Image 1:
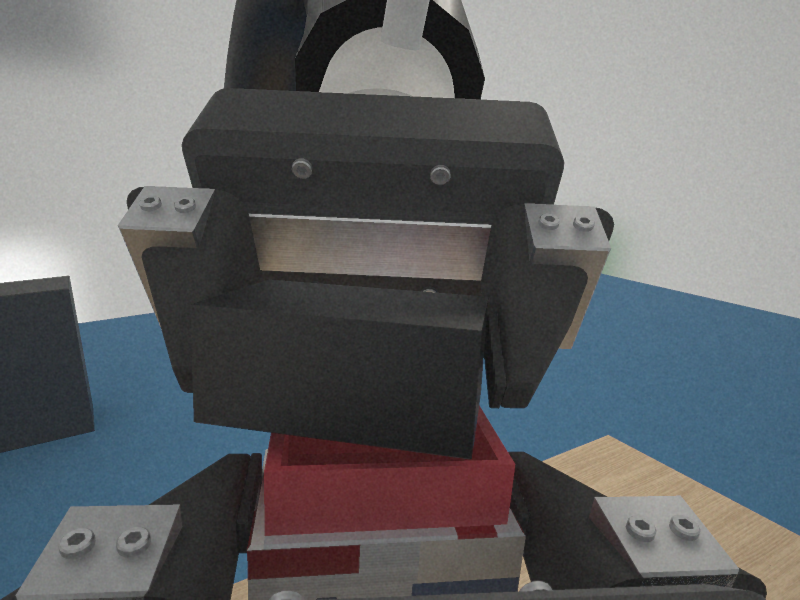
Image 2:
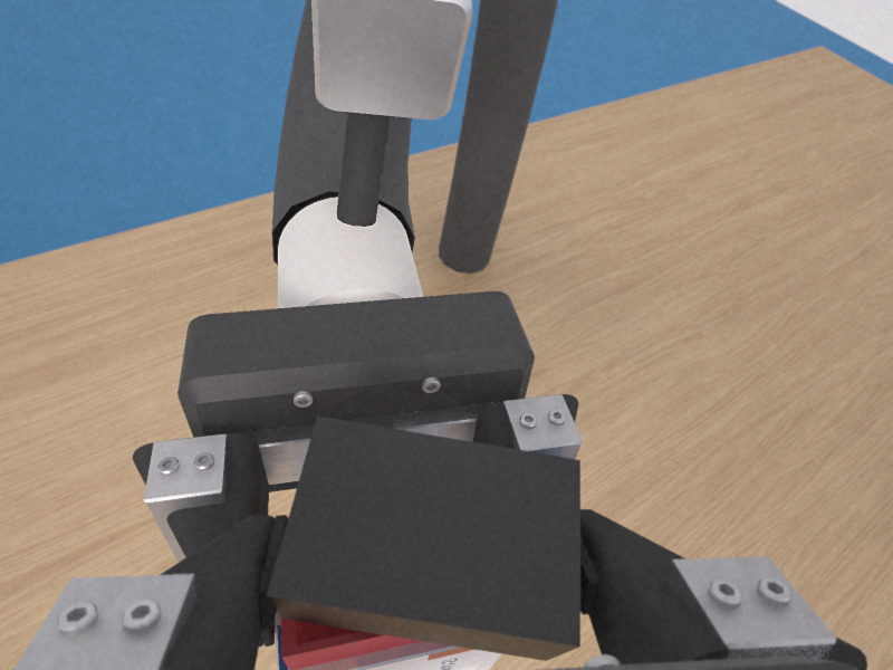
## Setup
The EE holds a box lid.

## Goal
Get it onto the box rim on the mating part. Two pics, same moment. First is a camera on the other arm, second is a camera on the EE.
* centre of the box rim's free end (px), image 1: (385, 429)
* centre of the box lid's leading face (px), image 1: (351, 407)
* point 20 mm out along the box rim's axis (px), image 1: (390, 342)
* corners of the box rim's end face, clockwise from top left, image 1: (276, 400), (475, 398), (515, 464), (263, 471)
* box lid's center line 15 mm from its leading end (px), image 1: (353, 339)
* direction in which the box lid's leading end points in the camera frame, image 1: [-0.05, 0.98, 0.19]
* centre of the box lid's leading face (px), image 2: (427, 553)
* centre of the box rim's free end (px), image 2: (391, 561)
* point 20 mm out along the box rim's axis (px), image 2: (393, 527)
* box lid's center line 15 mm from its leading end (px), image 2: (433, 534)
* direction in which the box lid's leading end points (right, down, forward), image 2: [-0.11, 0.56, 0.82]
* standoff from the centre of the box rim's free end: 4.8 mm
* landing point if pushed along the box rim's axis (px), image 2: (425, 561)
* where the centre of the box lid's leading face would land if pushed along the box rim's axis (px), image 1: (350, 427)

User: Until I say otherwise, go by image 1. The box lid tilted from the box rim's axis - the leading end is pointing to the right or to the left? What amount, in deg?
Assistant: 1° right

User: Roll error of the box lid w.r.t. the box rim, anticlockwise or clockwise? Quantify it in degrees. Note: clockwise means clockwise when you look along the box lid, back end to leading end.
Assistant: 19° clockwise

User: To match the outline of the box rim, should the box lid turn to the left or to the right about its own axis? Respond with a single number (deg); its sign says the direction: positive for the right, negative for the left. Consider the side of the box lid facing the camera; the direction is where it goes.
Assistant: 19

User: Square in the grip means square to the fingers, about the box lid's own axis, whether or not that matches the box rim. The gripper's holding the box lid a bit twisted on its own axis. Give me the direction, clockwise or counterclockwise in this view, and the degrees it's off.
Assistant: Clockwise, 11°

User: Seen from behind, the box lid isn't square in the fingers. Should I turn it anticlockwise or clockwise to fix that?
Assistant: anticlockwise

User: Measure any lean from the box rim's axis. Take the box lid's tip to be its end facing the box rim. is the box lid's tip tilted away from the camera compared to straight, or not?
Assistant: no

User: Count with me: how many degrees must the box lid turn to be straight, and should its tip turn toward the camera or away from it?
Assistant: 5 degrees, away from the camera.

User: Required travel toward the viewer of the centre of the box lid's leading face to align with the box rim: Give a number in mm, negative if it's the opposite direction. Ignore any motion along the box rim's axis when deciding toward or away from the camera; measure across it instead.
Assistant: 0.5

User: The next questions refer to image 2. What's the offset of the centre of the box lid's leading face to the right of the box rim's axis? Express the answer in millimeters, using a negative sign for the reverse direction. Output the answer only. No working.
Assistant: 7.4

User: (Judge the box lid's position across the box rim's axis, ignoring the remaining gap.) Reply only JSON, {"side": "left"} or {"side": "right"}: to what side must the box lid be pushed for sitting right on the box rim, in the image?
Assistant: {"side": "left"}
